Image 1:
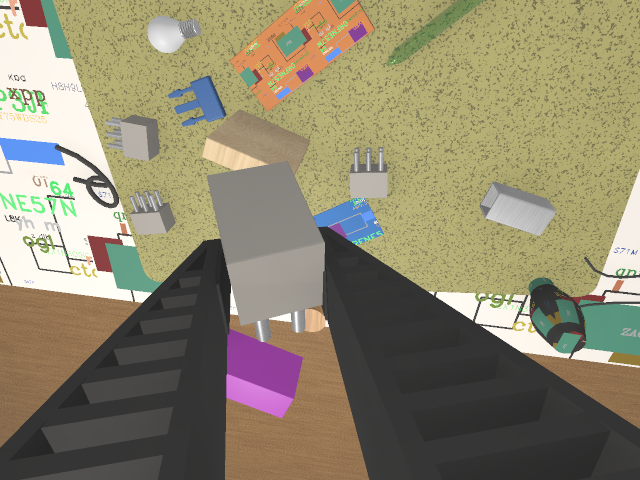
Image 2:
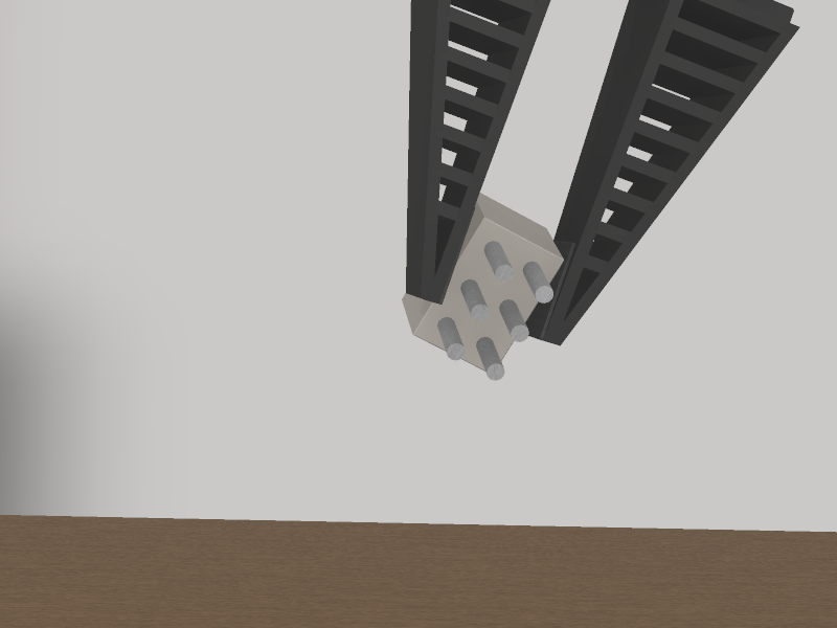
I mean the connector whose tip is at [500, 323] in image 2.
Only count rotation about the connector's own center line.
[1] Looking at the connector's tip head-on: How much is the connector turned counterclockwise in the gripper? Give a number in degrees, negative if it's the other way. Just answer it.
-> -8
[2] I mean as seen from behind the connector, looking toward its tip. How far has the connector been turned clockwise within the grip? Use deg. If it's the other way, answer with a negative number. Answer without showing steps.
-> -8
